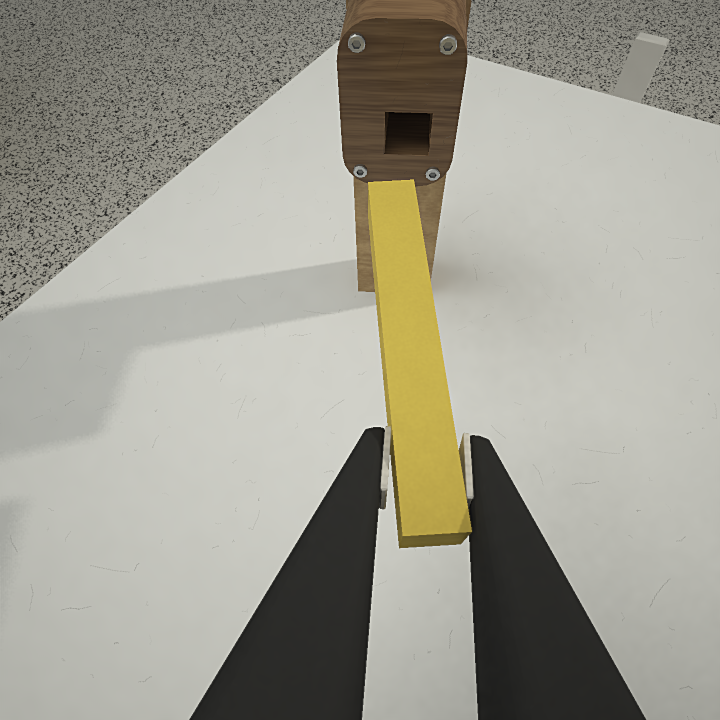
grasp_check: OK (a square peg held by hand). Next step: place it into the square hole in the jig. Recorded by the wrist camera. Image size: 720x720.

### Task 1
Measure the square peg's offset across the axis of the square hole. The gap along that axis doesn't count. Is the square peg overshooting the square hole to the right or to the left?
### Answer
left

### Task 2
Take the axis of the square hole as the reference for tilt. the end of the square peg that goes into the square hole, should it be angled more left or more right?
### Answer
right

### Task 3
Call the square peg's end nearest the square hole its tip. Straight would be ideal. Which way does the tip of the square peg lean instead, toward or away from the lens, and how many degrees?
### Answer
Toward the lens, 2°

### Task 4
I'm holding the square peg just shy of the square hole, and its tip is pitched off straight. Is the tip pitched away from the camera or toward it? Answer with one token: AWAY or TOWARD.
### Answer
TOWARD
